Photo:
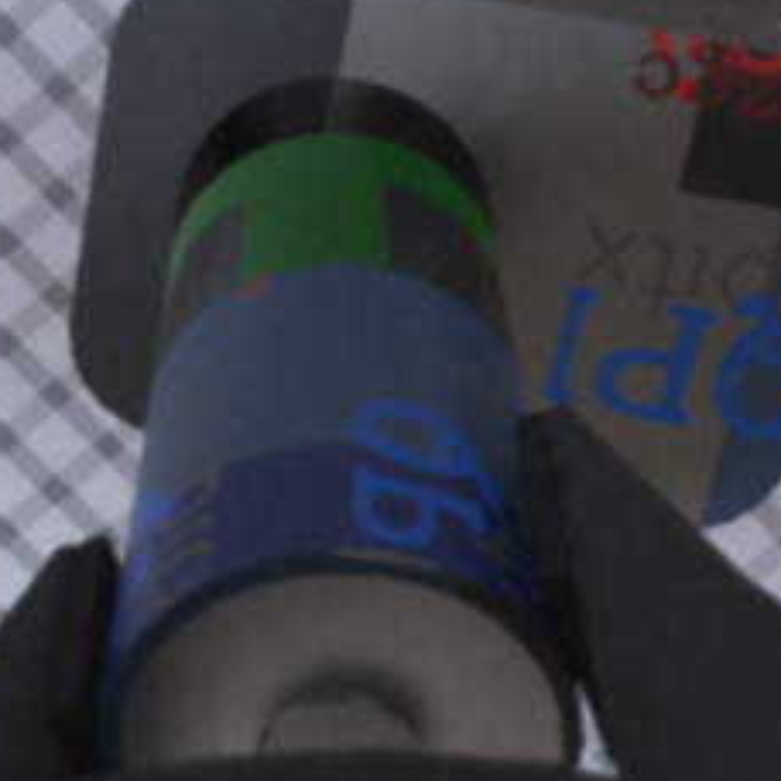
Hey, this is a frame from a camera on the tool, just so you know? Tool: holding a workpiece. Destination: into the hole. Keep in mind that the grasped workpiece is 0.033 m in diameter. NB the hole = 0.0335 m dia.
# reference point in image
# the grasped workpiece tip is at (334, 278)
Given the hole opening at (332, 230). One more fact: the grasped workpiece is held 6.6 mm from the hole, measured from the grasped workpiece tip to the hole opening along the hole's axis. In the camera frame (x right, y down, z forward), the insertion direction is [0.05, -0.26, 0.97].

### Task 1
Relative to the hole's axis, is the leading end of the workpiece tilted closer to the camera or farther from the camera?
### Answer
Closer

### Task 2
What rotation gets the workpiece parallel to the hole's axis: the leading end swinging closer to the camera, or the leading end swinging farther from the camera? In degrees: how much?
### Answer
Farther, 8°

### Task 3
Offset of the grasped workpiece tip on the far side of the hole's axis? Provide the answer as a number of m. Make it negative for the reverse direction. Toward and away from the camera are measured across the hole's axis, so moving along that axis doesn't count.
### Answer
0.003

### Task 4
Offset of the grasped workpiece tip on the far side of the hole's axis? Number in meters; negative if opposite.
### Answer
0.003

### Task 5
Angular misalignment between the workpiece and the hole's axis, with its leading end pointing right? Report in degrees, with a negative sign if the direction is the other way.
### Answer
-3

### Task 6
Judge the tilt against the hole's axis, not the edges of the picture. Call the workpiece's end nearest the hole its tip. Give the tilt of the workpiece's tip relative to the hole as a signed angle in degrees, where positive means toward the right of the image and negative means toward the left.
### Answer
-3°

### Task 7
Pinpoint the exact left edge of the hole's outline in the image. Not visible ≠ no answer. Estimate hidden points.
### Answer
(174, 214)

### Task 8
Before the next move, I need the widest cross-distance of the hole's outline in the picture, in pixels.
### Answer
320 px

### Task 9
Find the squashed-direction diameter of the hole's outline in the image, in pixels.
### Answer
297 px

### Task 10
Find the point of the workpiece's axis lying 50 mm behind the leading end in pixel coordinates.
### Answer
(339, 633)

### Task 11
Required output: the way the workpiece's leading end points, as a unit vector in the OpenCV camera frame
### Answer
[0.01, -0.39, 0.92]

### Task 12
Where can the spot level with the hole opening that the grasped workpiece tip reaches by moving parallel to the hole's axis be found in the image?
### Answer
(336, 253)

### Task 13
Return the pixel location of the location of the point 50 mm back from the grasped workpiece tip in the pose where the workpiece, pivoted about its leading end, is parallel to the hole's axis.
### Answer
(308, 553)

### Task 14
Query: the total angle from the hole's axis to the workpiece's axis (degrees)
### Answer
8°
